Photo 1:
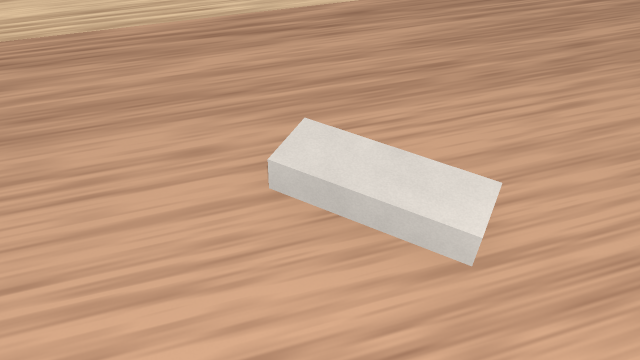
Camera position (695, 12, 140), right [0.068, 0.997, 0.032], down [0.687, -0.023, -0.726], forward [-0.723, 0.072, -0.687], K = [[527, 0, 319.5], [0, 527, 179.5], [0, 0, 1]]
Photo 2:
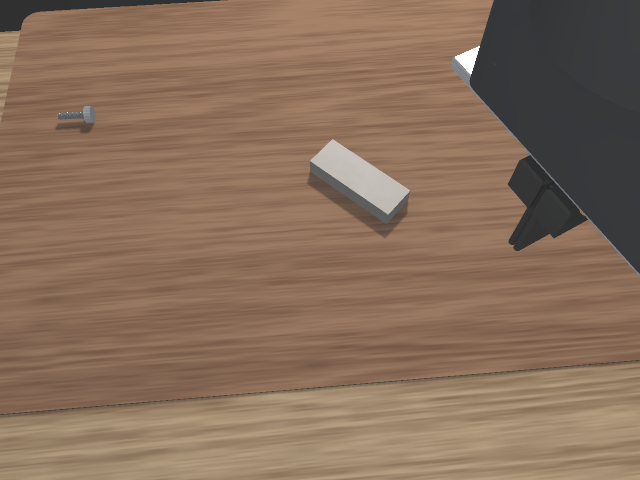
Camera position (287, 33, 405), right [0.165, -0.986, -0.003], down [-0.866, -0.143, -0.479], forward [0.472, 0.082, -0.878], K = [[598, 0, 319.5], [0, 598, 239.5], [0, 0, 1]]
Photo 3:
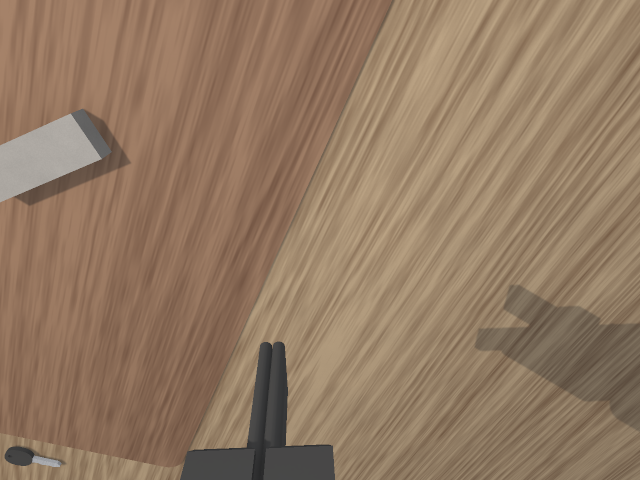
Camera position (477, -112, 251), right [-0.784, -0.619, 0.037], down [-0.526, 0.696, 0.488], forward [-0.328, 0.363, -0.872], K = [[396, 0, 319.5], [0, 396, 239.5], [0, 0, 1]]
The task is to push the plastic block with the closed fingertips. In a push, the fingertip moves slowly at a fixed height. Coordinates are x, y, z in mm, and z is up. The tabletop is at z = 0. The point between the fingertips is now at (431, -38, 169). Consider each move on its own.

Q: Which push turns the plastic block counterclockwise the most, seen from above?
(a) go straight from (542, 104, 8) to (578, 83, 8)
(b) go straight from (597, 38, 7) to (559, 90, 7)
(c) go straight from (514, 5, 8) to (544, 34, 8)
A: (b)

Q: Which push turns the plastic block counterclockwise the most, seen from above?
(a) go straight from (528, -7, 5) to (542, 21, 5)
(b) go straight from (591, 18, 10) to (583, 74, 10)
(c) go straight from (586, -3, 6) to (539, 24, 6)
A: (b)

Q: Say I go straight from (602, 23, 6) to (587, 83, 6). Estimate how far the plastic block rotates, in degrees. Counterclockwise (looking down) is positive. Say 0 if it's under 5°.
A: 16
